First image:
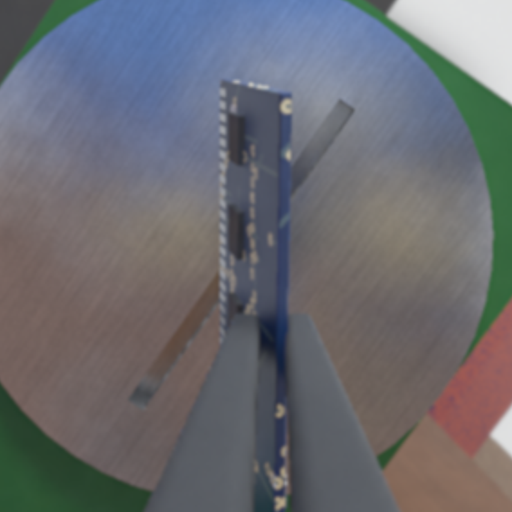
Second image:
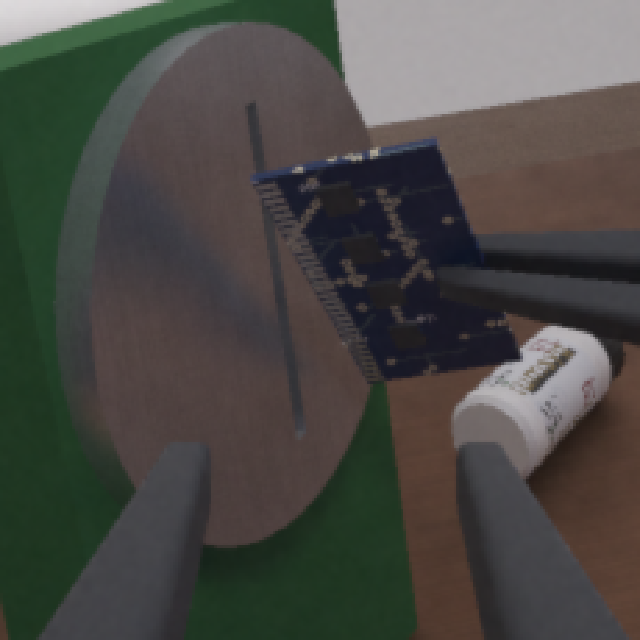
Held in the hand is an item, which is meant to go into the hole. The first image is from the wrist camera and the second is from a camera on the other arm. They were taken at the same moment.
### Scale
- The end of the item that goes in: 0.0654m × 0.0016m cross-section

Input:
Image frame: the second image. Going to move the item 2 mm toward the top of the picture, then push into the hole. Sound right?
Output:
Not yet. Swing the item's back end 13° toward the bottom of the picture and 14° to the near side, pivoting on its leading end. Roll it 35° clockwise, as seen from its back end. Then make that move, and slide it straight in.
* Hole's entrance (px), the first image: [239, 258]
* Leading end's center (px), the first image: [224, 273]
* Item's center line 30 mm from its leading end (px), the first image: [277, 342]
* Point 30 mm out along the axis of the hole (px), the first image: [223, 302]
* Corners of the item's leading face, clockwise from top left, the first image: [219, 86], [229, 86], [228, 445], [219, 447]
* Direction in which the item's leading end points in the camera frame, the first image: [-0.29, -0.16, 0.94]
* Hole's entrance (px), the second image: [277, 276]
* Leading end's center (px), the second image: [314, 289]
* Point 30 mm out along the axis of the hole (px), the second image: [418, 285]
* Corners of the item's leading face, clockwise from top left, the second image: [253, 178], [365, 374], [365, 381], [252, 186]
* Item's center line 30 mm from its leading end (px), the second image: [472, 262]
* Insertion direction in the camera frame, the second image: [-0.86, -0.02, 0.51]
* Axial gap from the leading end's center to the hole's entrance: 9 mm
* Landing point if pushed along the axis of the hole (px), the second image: [275, 286]
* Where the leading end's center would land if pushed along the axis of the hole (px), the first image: [228, 262]
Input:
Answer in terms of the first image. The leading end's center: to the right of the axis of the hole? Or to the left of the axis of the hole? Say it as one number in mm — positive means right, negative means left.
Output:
-2
